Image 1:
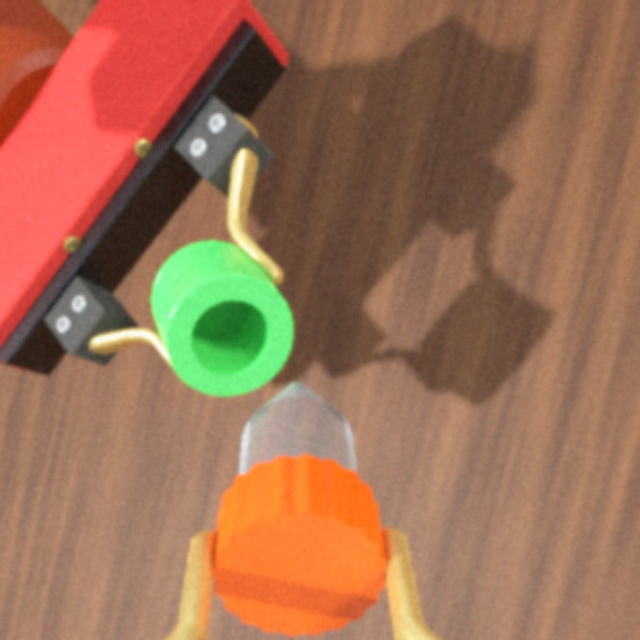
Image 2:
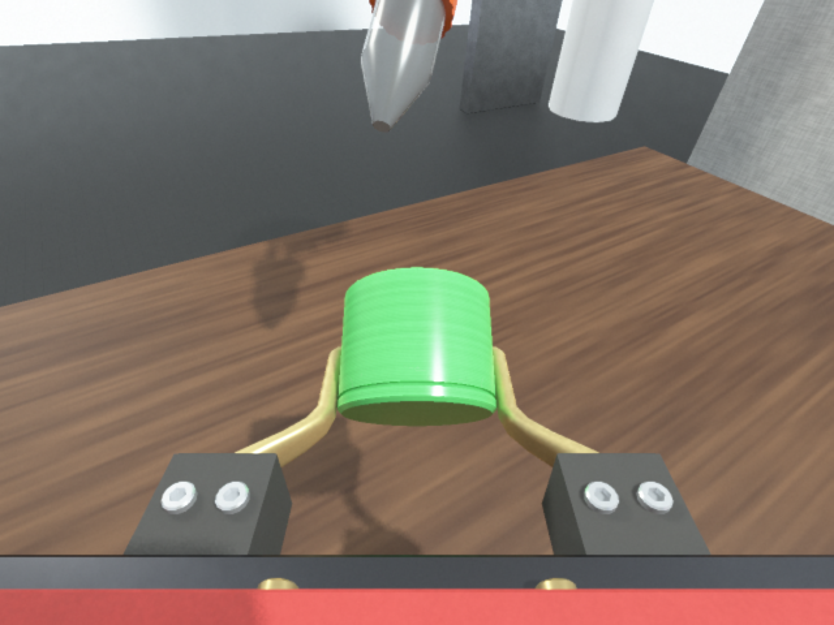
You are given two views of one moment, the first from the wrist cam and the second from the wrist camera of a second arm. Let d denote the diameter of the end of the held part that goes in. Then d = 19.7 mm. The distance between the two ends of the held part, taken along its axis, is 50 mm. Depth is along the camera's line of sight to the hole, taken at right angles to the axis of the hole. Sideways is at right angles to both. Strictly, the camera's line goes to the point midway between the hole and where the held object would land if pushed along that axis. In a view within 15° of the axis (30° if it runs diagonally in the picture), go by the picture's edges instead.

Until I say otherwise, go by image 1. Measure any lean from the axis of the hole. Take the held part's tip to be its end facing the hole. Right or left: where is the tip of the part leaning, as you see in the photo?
right
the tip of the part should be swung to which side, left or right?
left
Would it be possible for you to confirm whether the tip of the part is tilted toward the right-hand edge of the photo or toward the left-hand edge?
It is tilted toward the right-hand edge.
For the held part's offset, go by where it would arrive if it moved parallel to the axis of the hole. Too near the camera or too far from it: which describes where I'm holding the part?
Too near the camera.
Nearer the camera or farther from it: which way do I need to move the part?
Farther from it.
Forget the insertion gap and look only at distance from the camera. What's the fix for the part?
Move it away from the camera.
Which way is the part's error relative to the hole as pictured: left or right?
Right
